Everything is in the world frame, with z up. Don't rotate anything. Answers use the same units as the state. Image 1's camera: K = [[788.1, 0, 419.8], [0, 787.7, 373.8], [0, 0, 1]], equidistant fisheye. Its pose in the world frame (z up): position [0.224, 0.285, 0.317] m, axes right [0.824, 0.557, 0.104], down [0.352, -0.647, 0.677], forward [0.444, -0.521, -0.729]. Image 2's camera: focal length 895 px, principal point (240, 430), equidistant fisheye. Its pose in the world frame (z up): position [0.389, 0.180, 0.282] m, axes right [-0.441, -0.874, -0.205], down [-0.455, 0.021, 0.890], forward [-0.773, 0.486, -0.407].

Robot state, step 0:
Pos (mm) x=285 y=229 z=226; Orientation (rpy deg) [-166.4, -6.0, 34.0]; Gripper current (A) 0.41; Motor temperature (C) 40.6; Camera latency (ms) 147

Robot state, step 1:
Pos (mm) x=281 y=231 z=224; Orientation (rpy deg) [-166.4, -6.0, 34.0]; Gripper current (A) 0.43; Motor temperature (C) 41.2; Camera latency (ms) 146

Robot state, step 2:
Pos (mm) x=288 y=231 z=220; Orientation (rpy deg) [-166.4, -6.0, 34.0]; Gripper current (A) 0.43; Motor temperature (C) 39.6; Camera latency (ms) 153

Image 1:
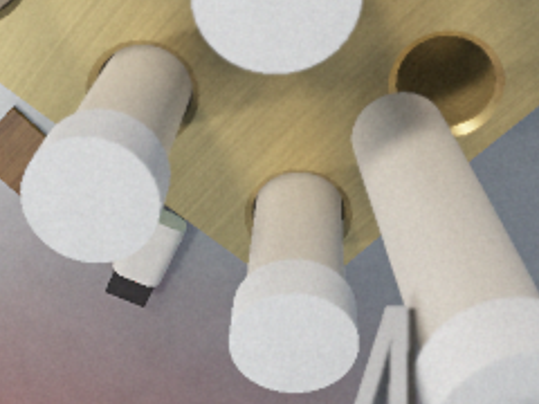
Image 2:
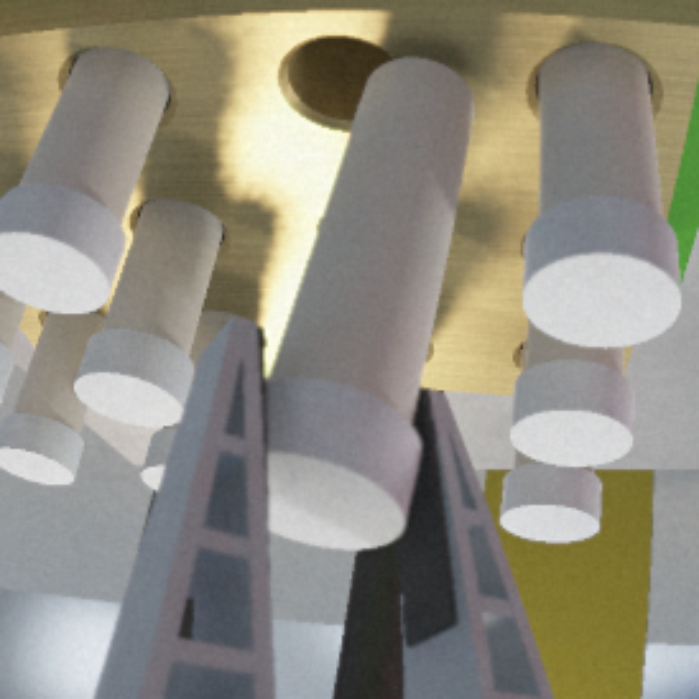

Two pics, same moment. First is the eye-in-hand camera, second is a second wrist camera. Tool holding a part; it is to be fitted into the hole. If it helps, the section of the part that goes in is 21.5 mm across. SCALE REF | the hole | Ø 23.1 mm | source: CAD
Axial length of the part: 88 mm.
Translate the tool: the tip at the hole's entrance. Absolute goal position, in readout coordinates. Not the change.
x=292 y=246 z=216

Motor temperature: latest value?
39.6 C
